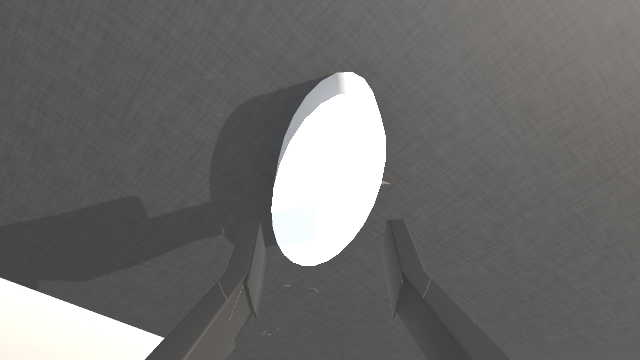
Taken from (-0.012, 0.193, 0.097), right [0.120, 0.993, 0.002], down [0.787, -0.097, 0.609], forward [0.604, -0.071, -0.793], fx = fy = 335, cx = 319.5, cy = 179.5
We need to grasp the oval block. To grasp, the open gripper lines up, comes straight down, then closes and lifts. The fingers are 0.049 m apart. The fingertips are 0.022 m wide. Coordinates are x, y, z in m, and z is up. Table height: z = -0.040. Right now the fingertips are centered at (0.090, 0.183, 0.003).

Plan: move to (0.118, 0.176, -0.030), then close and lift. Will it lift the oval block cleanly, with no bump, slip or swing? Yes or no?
Yes

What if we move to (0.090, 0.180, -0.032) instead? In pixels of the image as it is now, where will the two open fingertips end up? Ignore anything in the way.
(268, 186) and (368, 185)

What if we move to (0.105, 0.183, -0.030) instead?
(279, 212) and (374, 211)

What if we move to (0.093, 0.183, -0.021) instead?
(272, 206) and (376, 204)
